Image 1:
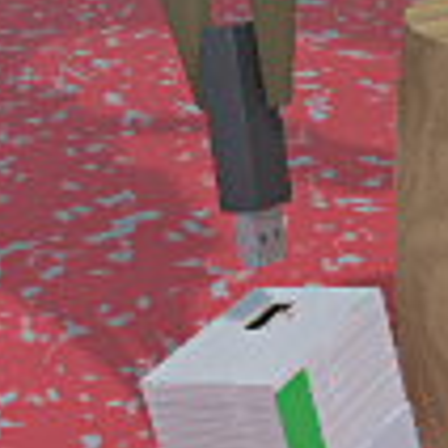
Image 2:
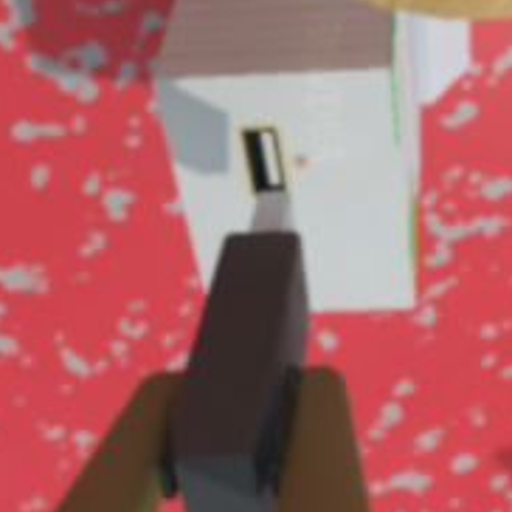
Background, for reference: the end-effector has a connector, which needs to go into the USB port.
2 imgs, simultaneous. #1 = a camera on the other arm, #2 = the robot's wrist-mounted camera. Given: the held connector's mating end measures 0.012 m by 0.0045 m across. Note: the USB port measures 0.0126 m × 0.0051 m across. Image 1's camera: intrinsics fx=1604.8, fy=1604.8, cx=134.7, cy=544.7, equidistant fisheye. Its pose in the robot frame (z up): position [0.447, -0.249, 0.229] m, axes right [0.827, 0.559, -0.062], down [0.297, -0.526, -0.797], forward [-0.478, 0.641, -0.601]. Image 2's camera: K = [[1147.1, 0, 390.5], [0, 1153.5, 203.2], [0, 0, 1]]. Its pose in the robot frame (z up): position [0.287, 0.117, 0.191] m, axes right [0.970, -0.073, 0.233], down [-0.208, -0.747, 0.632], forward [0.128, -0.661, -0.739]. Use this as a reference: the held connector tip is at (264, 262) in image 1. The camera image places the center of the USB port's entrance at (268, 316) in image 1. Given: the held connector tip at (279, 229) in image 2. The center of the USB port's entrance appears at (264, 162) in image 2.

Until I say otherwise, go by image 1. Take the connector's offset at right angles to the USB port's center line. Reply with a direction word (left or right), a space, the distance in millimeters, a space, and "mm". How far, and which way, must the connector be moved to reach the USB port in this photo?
left 2.1 mm
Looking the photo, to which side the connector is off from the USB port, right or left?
Right
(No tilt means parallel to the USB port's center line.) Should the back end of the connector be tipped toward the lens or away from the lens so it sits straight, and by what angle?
Toward the lens, 9.0°
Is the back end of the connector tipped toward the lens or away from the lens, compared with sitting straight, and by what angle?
Away from the lens, 9.0°
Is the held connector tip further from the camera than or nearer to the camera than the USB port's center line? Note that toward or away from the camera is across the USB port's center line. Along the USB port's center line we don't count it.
Nearer
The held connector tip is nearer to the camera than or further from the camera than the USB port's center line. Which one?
Nearer
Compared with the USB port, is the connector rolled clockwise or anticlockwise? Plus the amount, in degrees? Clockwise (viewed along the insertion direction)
0.0 deg
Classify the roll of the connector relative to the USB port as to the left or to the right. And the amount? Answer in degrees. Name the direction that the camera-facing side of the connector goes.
0.0 deg
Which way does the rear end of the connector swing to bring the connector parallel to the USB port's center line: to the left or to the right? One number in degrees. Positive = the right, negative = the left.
-7.0
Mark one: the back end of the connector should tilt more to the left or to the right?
left
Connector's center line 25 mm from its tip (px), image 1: (248, 146)
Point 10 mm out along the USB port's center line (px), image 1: (257, 274)
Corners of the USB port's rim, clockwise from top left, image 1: (244, 329), (273, 304), (292, 304), (263, 329)
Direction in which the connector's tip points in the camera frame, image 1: [0.15, 0.93, 0.33]
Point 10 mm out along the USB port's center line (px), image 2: (256, 209)
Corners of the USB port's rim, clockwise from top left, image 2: (240, 128), (275, 127), (287, 194), (253, 196)
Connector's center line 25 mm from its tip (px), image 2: (255, 340)
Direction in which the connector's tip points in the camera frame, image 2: [0.03, -0.50, 0.86]
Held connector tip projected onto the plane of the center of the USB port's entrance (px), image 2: (288, 167)
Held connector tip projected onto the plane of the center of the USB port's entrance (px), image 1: (279, 318)
